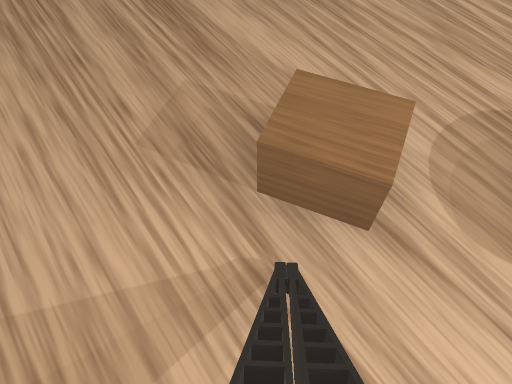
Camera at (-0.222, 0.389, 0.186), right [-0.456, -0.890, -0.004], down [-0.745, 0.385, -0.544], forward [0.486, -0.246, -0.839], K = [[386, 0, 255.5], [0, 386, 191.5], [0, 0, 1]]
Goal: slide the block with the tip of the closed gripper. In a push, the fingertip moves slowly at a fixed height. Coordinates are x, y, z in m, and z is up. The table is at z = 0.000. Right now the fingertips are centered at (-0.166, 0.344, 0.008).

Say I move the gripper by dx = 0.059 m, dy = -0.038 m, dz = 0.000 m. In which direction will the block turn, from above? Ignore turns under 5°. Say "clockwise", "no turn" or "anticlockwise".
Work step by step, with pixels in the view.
The push goes from (285, 269) to (291, 156).
In the view, it goes mostly up.
The center of mass is at (332, 148). Projected to the push's height, it's at (328, 164).
The push's line passes left of the center of mass.
Pushing up, left of the center of mass, turns it clockwise.
Answer: clockwise
